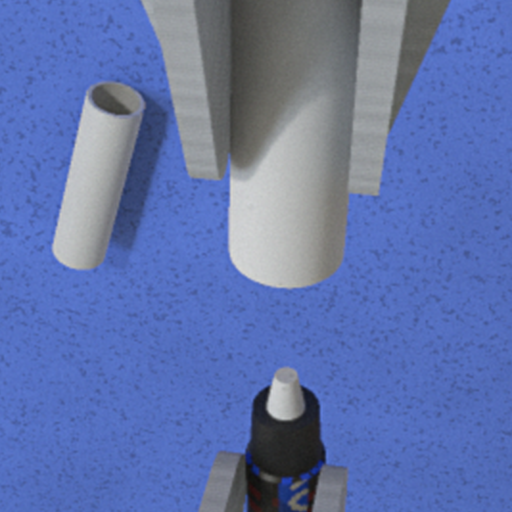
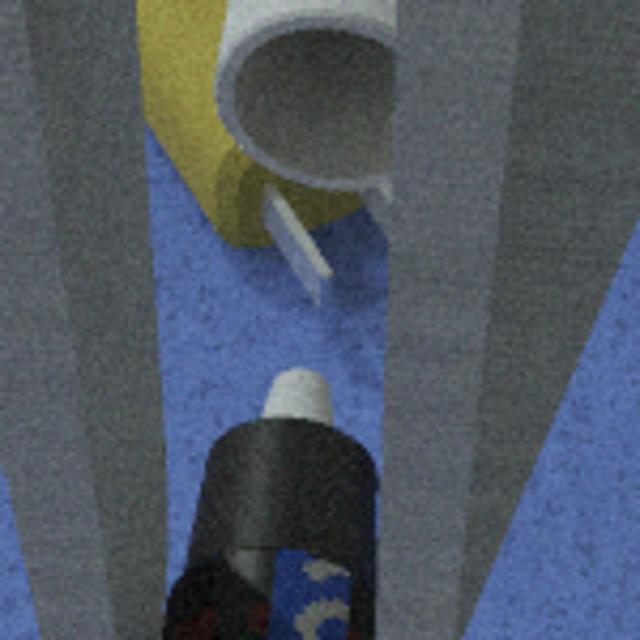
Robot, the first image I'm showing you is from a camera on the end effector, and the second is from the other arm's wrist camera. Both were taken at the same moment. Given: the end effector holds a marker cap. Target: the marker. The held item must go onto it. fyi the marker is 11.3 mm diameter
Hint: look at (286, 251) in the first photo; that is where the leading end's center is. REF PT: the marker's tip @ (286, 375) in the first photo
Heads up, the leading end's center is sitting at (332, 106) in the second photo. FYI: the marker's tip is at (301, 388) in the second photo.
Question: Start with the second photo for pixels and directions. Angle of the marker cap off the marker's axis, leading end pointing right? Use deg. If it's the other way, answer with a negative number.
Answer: -2
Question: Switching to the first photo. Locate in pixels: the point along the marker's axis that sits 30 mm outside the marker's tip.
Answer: (287, 208)
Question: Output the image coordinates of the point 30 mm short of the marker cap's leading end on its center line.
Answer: (296, 55)
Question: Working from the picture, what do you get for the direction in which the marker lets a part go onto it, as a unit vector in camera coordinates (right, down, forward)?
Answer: [-0.02, 0.77, 0.64]
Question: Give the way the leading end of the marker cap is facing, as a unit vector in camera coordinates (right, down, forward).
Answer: [-0.05, 0.75, 0.66]
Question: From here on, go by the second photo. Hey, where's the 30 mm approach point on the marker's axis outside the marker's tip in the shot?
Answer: (342, 26)
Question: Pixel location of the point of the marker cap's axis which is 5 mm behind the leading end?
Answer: (341, 48)
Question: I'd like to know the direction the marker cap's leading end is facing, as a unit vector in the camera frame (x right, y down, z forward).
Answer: [-0.12, 0.90, -0.43]
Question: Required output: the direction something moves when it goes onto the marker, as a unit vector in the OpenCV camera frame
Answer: [-0.08, 0.89, -0.46]
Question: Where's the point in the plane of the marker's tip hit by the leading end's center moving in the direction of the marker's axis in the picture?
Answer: (301, 388)
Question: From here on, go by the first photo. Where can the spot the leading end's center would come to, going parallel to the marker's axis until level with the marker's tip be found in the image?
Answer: (285, 375)
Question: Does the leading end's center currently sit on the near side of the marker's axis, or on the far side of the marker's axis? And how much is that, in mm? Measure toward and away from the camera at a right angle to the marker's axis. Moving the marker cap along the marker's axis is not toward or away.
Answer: 0.0 mm
